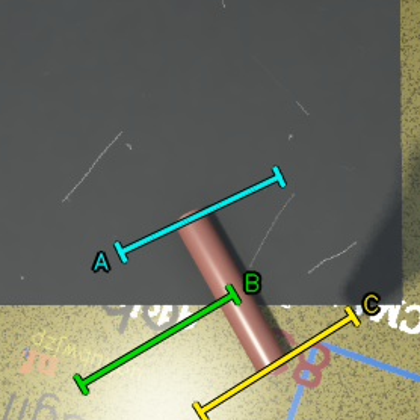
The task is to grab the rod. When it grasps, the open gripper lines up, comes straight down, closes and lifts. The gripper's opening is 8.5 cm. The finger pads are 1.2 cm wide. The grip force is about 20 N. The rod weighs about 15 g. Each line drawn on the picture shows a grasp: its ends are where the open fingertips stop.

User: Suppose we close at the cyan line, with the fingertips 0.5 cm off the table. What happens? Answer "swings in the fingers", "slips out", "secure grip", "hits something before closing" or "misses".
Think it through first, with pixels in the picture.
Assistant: Open fingertips: [120, 252] and [279, 176]
Way in: clear.
The fingers overlap it by 1.1 cm from their tips.
Width at the pads: 1.5 cm
Once gripped, the pads press on it head-on.
Weight: about 15 g
Center of mass: [231, 292], 3.9 cm horizontally from the middle of where it's gripped
The pads can hold that.
Answer: secure grip
